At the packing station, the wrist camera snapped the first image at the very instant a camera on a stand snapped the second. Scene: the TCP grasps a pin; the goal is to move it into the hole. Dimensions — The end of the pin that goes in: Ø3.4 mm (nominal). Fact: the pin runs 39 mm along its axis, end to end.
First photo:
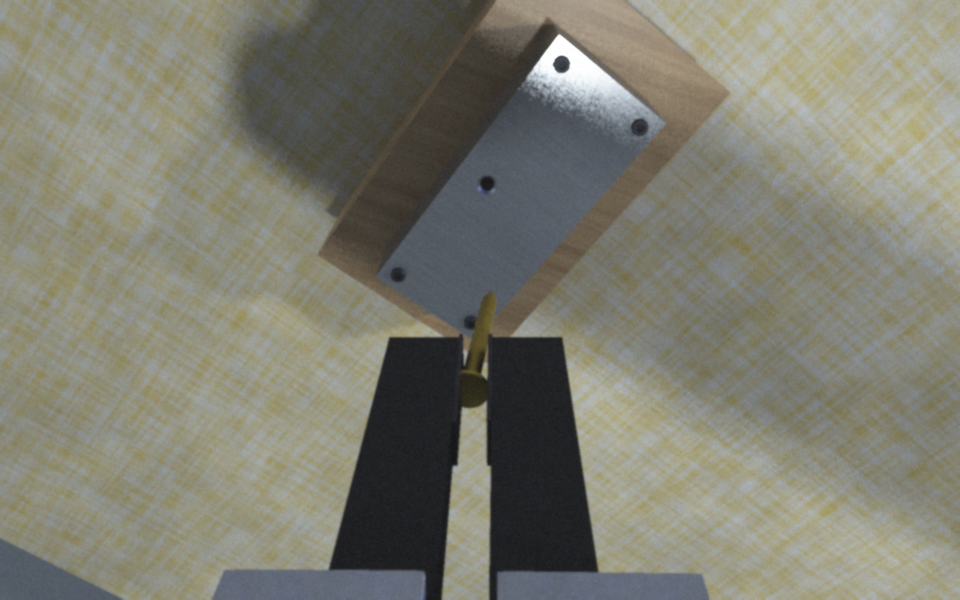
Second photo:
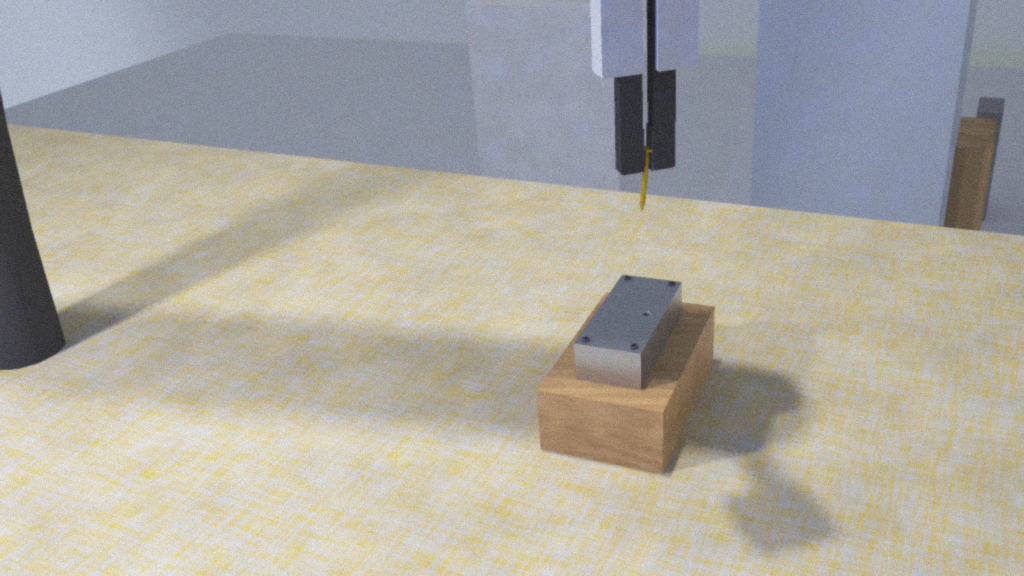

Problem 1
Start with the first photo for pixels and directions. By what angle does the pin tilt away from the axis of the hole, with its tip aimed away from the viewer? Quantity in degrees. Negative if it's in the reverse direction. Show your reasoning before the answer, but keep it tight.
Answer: Tip at (491, 291)
30 mm back along its center line: (474, 364)
If it were straight, that would be at (490, 365)
The difference has a component of 0.5 px toward the viewer
At about 4.5 px/mm, that's 0.5 / 4.5 = 0.1 mm
Its tail end leans asin(0.1 / 30) = 0° that way
Answer: 0
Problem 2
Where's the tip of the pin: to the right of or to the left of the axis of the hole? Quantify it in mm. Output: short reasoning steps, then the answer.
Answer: Tip at (491, 291), hole at (487, 185)
Gap along the axis ≈ 67.1 mm
Pushed straight in, it lands at (493, 190)
Its miss has a component of 6.6 px to the right
Scale that way ≈ 3.26 px/mm
Offset = 6.6 / 3.26 = 2.0 mm
Answer: Right, 2.0 mm
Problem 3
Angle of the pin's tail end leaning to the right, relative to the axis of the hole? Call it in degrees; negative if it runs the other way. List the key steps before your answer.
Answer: Tip at (491, 291)
30 mm back along its center line: (474, 364)
If it were straight, that would be at (490, 365)
The difference has a component of 16.4 px to the left
At about 5.36 px/mm, that's 16.4 / 5.36 = 3.1 mm
Its tail end leans asin(3.1 / 30) = 6° that way, so its tip points to the right
Answer: -6
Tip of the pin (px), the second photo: (641, 211)
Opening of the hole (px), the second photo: (646, 313)
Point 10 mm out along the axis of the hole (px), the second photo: (646, 299)
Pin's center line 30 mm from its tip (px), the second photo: (646, 162)
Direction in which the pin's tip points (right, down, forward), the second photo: [-0.03, 0.90, 0.44]
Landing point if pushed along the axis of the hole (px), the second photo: (642, 312)
